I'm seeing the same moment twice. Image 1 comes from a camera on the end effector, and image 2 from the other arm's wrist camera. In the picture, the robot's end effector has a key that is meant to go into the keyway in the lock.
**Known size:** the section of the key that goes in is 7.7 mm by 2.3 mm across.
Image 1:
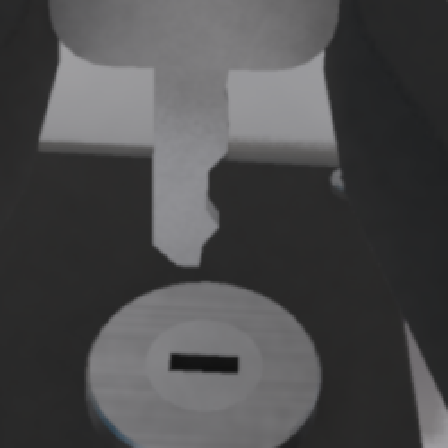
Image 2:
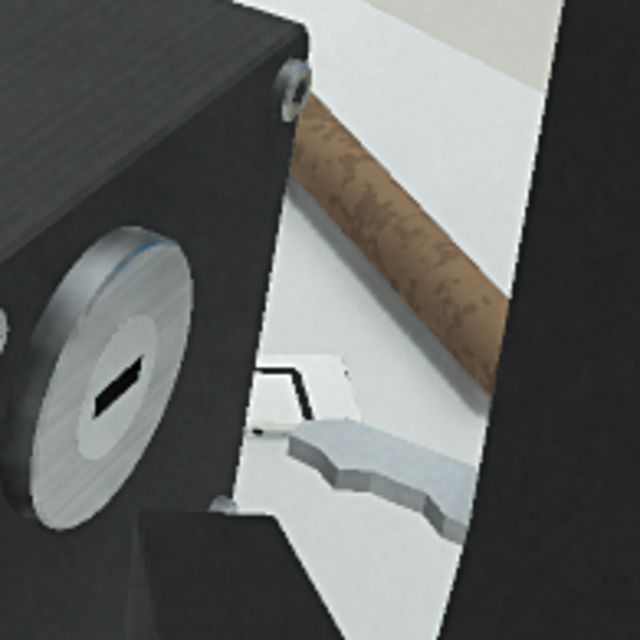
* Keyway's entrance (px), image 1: (204, 363)
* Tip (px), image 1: (188, 258)
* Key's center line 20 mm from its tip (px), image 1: (192, 109)
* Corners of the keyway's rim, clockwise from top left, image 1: (170, 353), (239, 356), (238, 374), (168, 371)
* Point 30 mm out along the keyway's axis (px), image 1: (214, 155)
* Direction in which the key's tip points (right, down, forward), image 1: [-0.05, 0.89, 0.45]
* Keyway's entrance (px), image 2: (117, 387)
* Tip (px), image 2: (294, 438)
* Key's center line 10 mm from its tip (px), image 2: (400, 479)
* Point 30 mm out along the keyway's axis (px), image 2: (427, 516)
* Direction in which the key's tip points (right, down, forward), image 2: [-0.85, -0.37, 0.37]
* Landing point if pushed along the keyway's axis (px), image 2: (131, 371)
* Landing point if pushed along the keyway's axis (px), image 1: (184, 365)
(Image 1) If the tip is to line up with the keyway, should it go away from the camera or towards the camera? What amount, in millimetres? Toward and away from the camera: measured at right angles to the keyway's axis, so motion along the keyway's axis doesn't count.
0 mm
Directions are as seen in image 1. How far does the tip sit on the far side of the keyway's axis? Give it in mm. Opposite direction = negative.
0
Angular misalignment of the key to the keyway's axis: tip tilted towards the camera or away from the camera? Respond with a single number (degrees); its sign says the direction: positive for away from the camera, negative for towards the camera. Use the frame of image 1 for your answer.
1
